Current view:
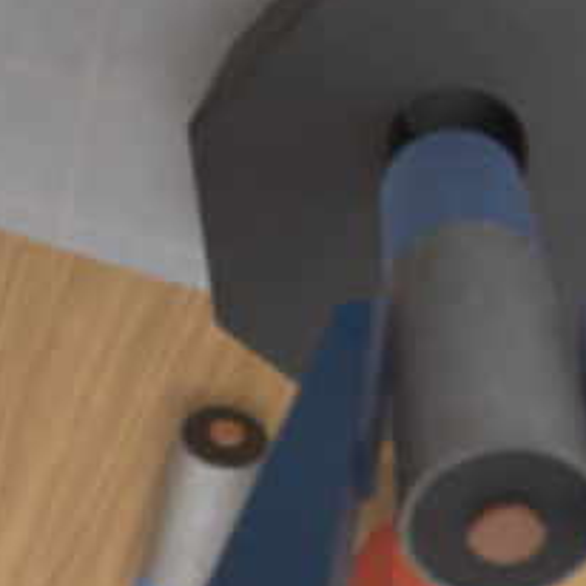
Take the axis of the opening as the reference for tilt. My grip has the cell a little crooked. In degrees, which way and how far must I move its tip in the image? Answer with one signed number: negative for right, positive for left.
-6°

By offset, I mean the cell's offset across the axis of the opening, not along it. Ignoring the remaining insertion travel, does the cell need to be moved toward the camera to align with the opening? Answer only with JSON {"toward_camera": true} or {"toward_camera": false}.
{"toward_camera": false}

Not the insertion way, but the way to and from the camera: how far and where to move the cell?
1.2 mm farther from the camera
